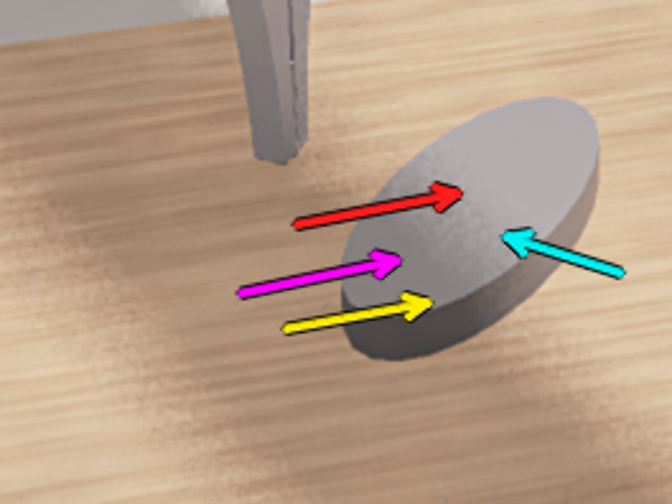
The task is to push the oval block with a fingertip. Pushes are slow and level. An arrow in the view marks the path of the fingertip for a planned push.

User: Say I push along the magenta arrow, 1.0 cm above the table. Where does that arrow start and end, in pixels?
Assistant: From (241, 293) to (396, 260)

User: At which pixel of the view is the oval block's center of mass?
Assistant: (475, 220)

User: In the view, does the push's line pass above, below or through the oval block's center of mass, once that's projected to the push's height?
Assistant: Below it

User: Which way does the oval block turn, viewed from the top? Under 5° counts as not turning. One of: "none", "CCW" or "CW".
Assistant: CCW
